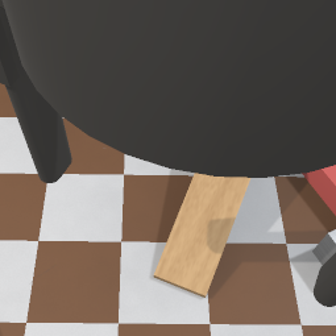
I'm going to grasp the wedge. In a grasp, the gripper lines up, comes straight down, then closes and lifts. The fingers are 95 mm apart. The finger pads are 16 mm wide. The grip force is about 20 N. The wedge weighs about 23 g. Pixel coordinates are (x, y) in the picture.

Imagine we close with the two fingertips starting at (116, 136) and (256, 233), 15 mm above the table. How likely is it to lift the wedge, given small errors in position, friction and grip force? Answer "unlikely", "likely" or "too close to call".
too close to call
